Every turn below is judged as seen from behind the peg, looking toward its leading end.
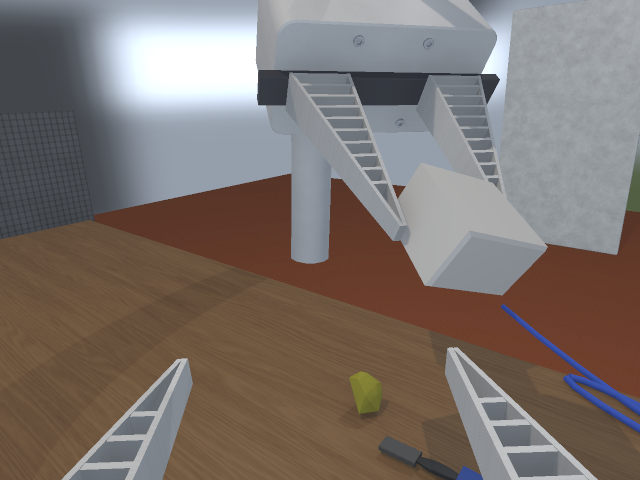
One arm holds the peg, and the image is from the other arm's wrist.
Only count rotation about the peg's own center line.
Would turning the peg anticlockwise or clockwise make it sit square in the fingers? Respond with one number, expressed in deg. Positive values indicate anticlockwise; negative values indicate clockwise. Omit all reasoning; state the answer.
-18
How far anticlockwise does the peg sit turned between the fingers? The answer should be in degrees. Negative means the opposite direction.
18
